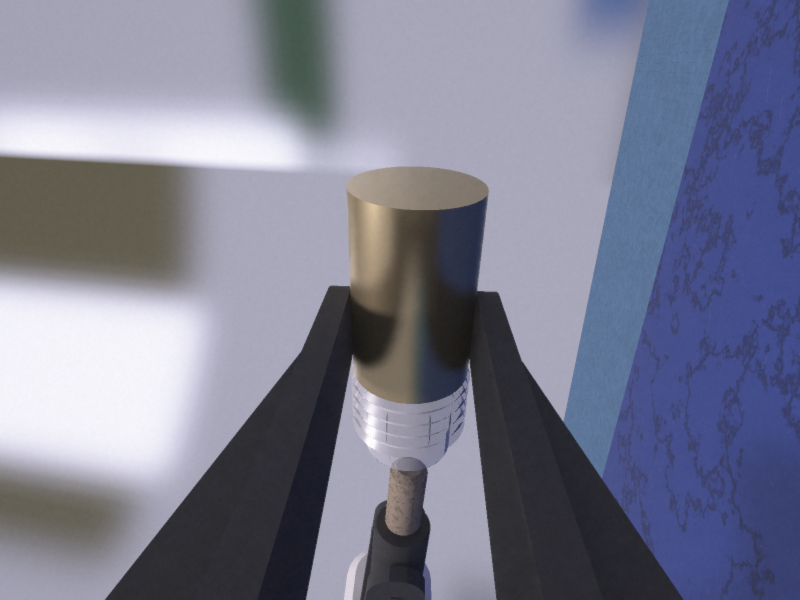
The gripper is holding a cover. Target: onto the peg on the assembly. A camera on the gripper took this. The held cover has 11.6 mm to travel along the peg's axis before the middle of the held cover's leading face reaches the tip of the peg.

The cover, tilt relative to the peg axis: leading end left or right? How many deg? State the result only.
3° right
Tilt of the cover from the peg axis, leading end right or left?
right
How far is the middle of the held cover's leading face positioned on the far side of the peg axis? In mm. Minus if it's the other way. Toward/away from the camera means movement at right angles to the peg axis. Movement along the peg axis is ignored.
-1.9
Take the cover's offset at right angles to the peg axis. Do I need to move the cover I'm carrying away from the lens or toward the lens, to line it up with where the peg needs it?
I need to move it away from the lens.
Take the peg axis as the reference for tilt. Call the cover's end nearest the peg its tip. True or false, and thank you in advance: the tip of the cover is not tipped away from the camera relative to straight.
False
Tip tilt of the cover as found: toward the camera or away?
As found, the tip is tilted 2° away from the camera.
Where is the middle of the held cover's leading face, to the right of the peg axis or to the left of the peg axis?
left
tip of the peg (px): [409, 466]
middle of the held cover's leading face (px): [407, 439]
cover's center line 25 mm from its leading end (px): [410, 358]
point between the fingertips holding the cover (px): [412, 308]
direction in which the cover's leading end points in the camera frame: [-0.02, 0.85, 0.53]
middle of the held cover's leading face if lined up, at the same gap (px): [413, 434]
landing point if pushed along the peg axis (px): [404, 471]
